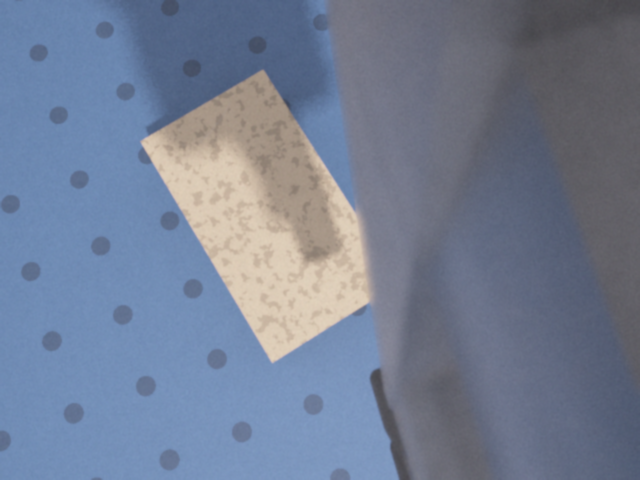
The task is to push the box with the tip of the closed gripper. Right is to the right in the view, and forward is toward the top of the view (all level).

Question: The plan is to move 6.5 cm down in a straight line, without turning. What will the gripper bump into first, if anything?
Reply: Nothing
